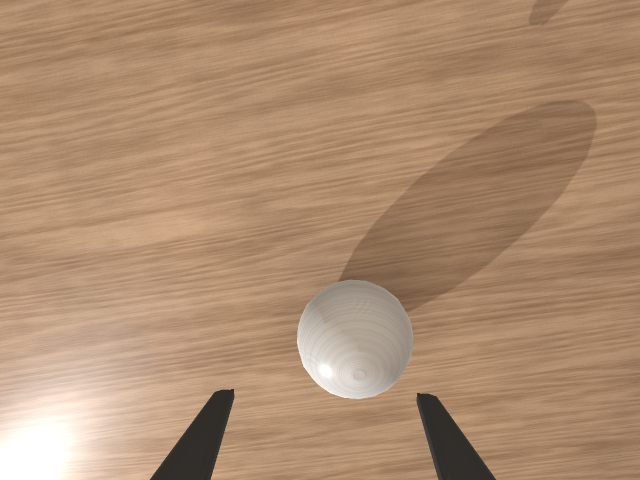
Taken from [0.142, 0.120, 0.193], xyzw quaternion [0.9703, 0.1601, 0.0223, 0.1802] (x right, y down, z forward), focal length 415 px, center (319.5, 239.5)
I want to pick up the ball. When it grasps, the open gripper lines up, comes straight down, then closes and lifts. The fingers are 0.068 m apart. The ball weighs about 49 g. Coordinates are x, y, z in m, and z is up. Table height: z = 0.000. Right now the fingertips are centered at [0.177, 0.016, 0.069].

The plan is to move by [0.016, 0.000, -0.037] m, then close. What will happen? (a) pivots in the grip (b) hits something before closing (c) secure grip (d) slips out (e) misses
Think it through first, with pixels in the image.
Open fingertips: [285, 346] and [433, 349]
Their height above the table: 0.033 m
Way in: clear.
The fingers overlap it by 0.021 m from their tips.
Width at the pads: 0.051 m
Once gripped, the pads press on it about 10° from head-on.
Weight: about 49 g
Center of mass: [354, 337], 0.002 m horizontally from the middle of where it's gripped
The pads can hold that.
Answer: c

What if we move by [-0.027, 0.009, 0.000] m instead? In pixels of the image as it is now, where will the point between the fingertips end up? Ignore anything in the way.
[261, 355]

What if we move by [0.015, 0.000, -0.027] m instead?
[357, 359]

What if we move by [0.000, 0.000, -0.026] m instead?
[325, 352]

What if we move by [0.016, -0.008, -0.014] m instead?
[356, 397]

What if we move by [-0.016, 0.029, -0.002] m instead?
[310, 315]

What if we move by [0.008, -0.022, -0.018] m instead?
[325, 409]

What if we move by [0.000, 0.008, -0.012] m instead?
[332, 356]

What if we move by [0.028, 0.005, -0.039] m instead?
[385, 344]
